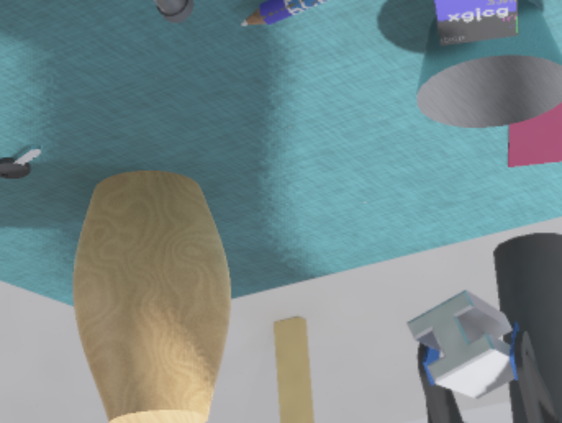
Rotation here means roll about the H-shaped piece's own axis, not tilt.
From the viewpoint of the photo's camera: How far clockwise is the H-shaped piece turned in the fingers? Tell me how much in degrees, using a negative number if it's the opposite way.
-24
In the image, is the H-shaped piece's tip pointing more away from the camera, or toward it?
toward
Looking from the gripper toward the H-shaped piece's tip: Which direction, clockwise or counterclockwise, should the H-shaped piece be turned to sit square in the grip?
counterclockwise
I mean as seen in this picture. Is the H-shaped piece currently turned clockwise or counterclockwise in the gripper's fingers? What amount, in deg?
24 deg counterclockwise
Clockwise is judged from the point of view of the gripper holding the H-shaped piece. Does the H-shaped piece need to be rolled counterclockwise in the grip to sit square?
yes
